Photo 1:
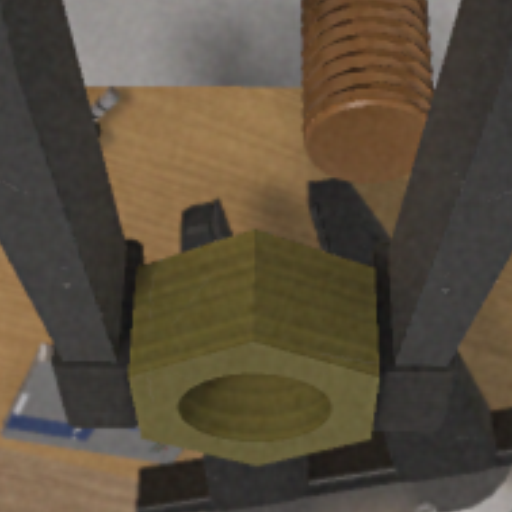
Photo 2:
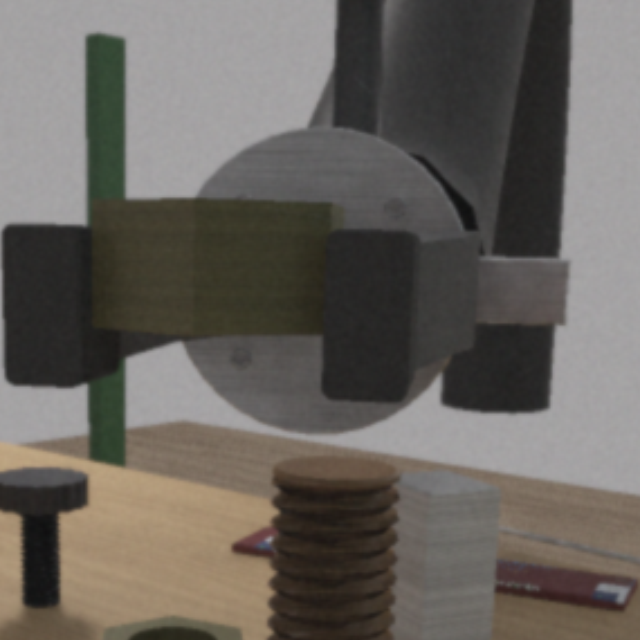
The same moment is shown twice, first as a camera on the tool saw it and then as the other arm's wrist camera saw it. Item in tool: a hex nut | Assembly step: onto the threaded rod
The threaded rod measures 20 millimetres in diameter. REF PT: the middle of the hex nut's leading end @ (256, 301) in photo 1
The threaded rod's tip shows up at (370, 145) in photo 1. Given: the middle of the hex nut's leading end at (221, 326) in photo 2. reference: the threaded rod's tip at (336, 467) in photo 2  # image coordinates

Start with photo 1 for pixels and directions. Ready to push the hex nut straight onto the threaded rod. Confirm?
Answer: Not yet. Move the hex nut 16.5 mm right and 8.3 mm towards the camera. Then slide it straight on.

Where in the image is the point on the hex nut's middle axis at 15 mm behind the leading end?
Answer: (255, 396)

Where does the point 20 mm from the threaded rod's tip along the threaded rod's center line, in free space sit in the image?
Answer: (375, 261)

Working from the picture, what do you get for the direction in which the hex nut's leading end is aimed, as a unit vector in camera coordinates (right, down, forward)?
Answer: [0.00, -0.84, 0.54]

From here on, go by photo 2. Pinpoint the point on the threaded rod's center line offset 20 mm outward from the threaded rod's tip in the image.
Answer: (341, 333)

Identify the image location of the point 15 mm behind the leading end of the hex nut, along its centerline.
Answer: (223, 218)

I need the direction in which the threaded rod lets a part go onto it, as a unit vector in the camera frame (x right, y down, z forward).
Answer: [-0.02, 0.98, 0.20]

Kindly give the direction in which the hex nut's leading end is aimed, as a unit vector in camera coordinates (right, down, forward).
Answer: [-0.02, 0.98, 0.20]

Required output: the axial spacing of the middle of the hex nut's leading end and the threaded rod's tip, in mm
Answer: 21.1 mm

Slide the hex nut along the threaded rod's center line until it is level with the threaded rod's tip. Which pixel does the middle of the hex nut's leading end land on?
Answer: (219, 472)

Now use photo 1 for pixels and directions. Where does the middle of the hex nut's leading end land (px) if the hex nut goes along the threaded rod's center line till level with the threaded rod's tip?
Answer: (258, 181)
